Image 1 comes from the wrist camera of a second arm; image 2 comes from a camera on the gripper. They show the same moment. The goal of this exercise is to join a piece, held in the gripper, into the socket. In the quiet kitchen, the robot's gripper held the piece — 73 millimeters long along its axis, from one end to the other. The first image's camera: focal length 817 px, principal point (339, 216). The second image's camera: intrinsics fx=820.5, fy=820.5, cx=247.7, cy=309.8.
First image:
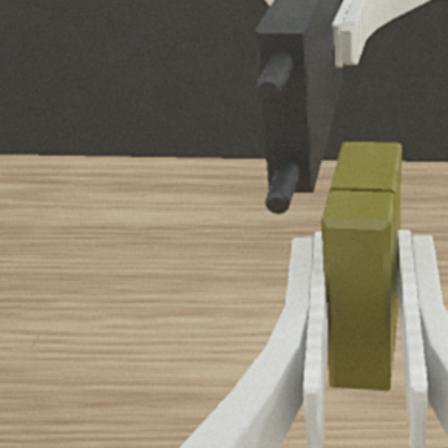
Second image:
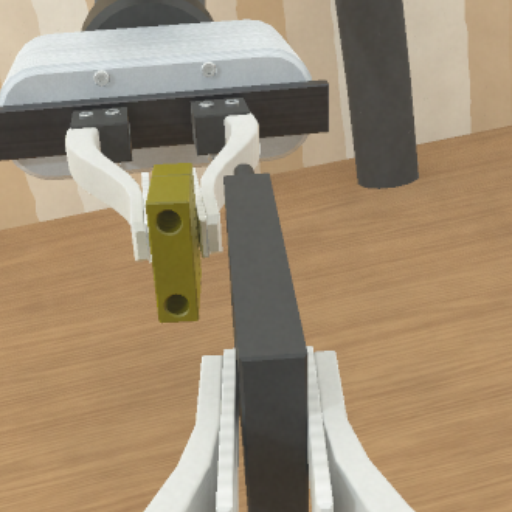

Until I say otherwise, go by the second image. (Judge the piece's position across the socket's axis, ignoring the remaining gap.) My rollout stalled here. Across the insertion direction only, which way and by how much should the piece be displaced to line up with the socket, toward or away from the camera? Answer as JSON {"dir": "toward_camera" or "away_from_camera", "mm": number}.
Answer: {"dir": "away_from_camera", "mm": 12.9}
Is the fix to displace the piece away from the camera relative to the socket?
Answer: Yes
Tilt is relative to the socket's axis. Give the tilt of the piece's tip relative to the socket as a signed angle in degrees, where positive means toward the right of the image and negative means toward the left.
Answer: -1.9°
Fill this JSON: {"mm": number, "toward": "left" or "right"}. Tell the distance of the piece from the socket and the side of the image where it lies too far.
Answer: {"mm": 14.9, "toward": "right"}
